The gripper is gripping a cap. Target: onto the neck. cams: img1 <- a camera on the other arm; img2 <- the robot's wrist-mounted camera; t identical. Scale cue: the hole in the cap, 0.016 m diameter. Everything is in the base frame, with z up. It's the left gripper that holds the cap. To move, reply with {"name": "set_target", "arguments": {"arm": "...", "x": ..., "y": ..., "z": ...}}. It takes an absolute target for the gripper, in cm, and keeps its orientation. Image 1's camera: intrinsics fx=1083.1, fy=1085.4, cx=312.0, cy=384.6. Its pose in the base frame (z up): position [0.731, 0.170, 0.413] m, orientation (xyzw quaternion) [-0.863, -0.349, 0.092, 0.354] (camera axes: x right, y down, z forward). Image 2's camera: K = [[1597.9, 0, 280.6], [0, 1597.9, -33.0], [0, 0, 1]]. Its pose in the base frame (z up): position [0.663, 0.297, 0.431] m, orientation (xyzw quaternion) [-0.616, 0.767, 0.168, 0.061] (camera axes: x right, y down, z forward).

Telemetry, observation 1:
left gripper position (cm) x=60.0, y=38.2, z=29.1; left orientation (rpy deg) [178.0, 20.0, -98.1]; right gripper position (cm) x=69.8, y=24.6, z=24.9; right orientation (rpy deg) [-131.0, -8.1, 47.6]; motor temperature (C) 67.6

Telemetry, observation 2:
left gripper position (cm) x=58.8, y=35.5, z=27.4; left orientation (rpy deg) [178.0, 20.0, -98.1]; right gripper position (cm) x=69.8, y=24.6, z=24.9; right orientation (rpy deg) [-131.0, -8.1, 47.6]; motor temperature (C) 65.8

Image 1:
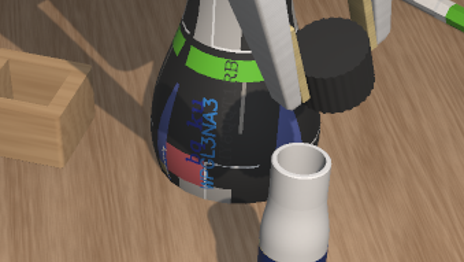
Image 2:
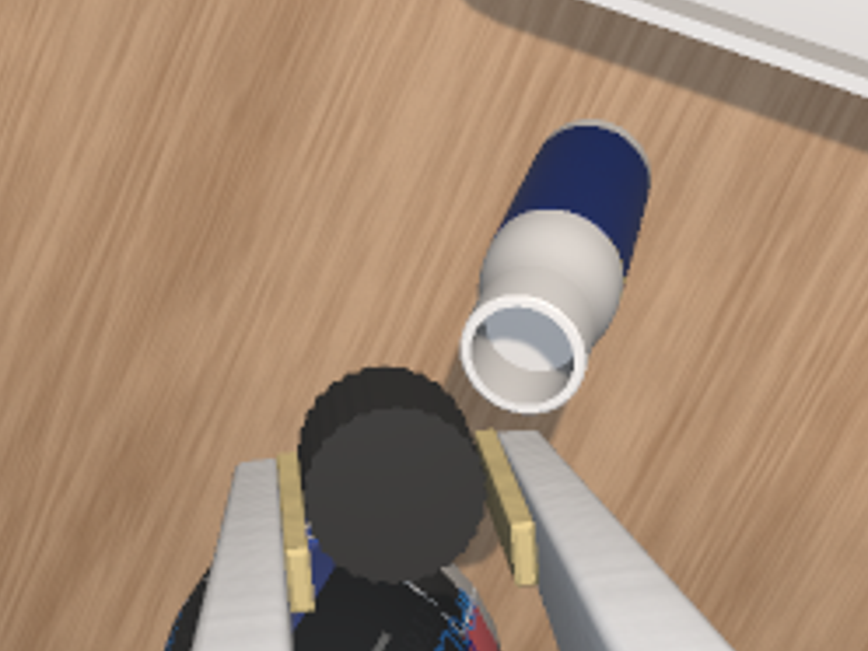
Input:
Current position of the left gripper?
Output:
x=58.8, y=35.5, z=27.4

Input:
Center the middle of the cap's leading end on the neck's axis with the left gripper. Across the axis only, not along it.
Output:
{"name": "set_target", "arguments": {"arm": "left", "x": 59.1, "y": 34.1, "z": 27.4}}

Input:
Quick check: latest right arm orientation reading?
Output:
[-131.0, -8.1, 47.6]
